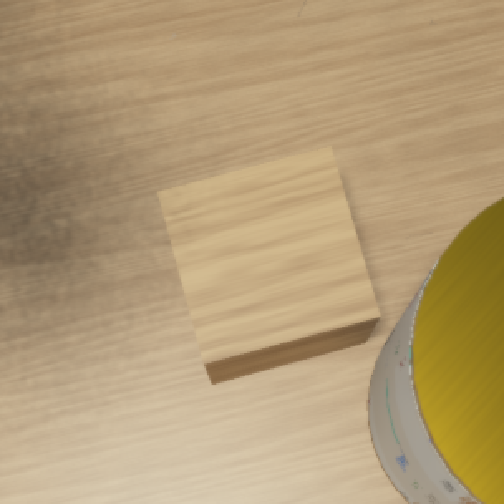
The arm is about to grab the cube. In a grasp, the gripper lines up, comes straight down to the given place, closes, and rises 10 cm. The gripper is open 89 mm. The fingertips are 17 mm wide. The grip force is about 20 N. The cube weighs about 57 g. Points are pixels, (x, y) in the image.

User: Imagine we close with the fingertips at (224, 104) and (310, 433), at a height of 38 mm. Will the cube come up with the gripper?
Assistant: Yes
